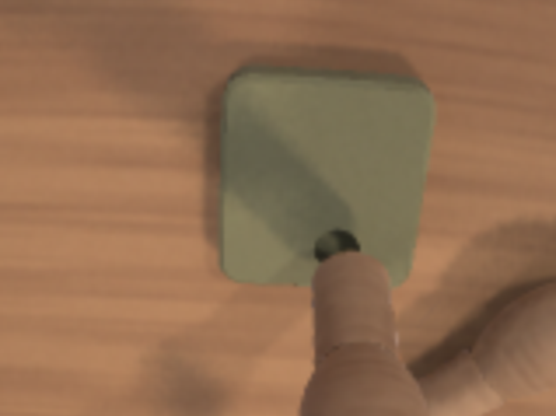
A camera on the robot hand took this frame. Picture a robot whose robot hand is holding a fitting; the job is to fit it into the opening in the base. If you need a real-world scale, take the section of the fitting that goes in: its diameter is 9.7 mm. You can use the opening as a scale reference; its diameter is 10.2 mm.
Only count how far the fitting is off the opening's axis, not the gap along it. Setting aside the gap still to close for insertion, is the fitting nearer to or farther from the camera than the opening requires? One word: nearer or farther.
farther
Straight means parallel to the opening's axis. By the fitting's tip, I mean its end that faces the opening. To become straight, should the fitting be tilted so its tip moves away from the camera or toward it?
It should be tilted so its tip moves away from the camera.
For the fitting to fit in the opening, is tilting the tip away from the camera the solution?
Yes
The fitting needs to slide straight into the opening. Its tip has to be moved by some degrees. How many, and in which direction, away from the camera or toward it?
5 degrees, away from the camera.
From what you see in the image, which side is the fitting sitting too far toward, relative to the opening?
The right
